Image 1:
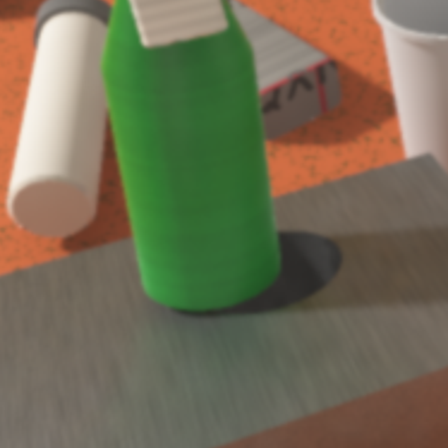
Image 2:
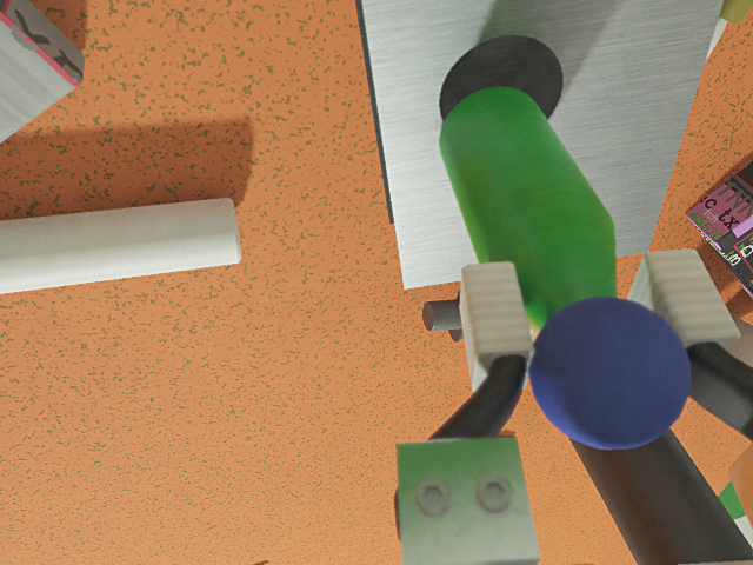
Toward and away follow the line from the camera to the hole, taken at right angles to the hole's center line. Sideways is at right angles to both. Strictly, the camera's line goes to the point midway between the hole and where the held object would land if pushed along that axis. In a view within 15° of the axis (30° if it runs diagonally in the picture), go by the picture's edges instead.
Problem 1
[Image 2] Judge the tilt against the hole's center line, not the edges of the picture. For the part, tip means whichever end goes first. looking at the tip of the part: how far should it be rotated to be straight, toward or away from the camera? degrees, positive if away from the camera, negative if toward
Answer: -4°

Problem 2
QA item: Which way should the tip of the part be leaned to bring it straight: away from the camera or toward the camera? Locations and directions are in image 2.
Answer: The tip should be leaned 4° toward the camera.

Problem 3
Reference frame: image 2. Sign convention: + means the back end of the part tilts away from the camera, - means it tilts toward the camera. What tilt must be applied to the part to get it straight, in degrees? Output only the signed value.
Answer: +4

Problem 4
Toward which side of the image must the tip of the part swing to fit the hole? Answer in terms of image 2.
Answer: Right

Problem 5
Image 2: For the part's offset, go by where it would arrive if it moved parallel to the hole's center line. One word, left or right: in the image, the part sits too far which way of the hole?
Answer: left

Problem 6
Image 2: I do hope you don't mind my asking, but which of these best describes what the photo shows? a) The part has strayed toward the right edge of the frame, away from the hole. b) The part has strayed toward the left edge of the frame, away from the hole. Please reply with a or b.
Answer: b

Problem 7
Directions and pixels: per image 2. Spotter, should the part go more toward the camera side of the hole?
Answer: Yes

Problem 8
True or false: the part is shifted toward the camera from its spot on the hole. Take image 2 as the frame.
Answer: False
